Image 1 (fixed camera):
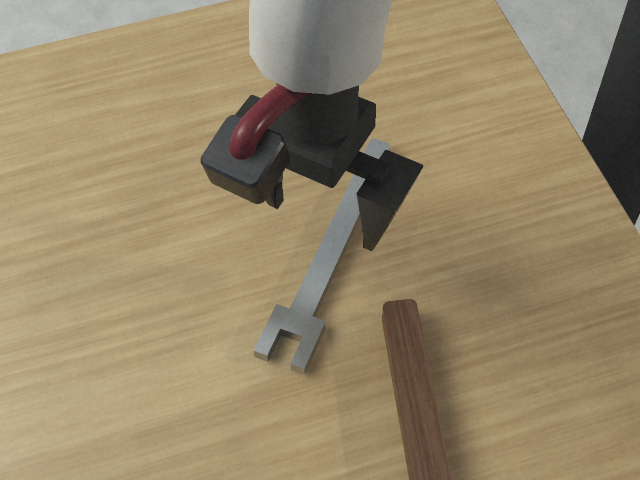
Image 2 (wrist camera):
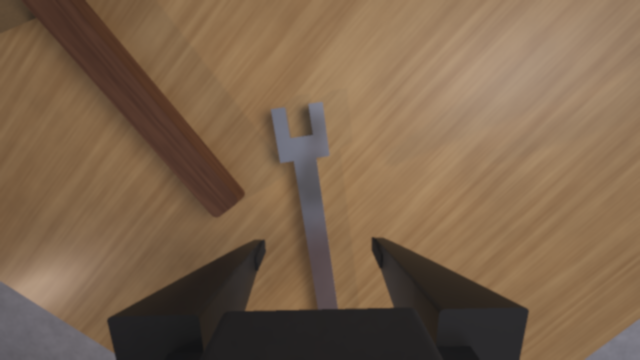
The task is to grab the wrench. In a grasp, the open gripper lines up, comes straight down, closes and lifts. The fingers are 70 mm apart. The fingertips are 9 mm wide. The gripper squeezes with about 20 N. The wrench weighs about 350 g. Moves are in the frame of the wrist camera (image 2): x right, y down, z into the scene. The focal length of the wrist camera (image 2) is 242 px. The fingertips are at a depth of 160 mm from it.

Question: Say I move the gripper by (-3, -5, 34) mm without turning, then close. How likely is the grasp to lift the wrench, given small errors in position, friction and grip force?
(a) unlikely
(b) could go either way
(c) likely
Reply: a

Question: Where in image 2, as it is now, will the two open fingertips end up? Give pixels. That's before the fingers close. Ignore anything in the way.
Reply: (271, 227) and (358, 225)

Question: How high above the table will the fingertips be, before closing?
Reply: 17 mm

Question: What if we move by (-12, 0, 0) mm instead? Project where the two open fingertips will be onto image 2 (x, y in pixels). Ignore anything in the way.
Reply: (246, 245) and (352, 243)

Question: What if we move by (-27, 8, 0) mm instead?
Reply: (224, 258) and (330, 256)
